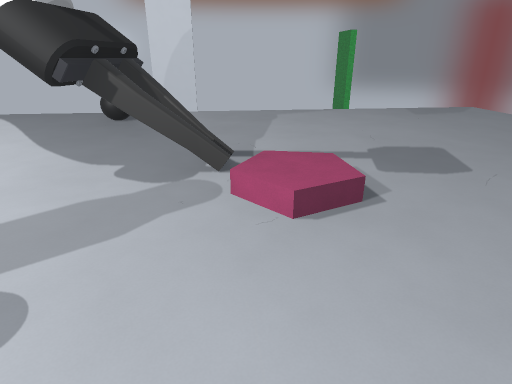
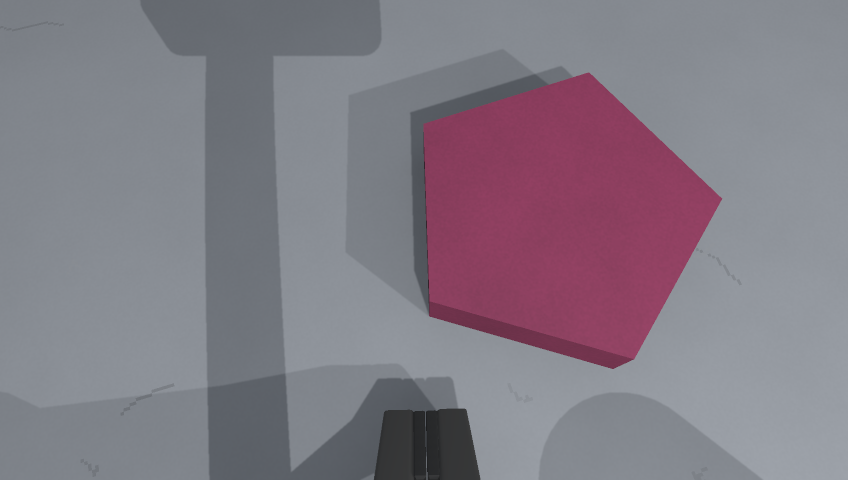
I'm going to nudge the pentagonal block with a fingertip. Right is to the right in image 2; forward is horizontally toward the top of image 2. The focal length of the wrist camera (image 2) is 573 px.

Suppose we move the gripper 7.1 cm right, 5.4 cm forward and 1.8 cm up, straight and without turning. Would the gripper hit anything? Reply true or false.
true

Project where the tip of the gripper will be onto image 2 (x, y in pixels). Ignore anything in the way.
(735, 177)

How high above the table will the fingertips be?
2.3 cm

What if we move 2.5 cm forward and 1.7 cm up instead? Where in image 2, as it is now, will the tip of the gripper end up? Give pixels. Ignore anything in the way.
(425, 303)
